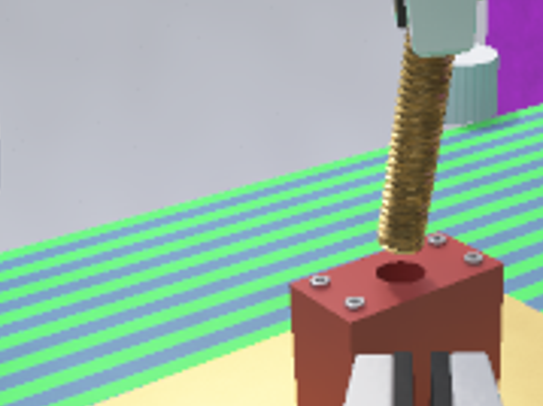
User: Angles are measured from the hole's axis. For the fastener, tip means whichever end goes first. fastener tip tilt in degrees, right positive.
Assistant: -8
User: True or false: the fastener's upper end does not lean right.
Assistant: false
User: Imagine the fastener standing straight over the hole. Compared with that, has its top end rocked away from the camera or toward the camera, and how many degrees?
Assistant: Toward the camera, 5 degrees.
